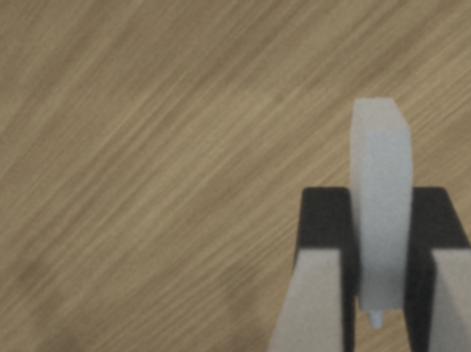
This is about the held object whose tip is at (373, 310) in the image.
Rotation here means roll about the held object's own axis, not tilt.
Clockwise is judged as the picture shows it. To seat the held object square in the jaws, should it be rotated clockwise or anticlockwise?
clockwise

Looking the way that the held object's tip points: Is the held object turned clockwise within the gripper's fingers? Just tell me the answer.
no
